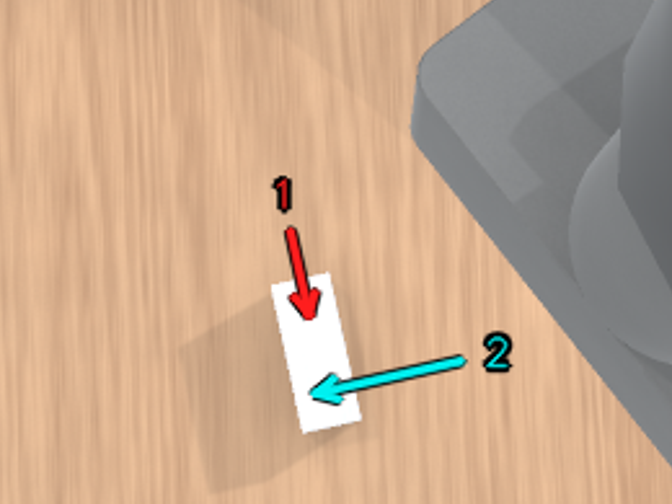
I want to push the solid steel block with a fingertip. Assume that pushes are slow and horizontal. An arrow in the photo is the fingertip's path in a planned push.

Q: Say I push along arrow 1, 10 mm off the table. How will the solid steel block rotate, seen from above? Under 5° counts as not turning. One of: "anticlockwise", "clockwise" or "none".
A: none
